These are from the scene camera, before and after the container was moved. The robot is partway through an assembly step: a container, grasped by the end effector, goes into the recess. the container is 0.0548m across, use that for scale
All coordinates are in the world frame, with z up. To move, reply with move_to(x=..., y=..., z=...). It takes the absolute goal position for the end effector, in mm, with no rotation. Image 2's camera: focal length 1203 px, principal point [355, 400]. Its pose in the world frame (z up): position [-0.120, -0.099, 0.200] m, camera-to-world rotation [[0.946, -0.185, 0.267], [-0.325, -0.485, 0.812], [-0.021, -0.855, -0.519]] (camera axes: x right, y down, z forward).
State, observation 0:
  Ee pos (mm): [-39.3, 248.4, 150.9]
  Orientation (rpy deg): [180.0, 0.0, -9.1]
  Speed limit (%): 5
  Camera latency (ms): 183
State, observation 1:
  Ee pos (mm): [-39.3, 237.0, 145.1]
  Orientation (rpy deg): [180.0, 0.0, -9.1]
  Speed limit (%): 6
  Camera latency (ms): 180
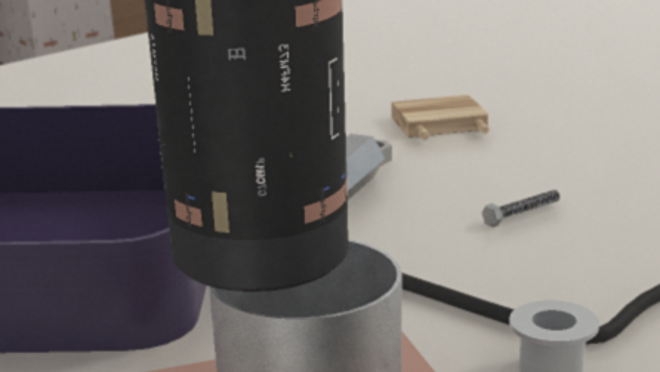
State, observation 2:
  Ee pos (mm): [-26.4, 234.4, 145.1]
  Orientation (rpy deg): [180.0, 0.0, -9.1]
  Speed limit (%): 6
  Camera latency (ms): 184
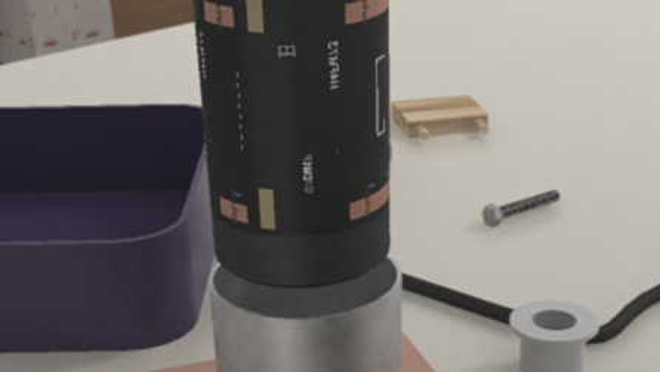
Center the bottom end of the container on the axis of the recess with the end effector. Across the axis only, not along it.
move_to(x=-26.0, y=234.5, z=145.1)
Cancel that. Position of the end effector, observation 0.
[-39.3, 248.4, 150.9]
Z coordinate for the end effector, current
145.1
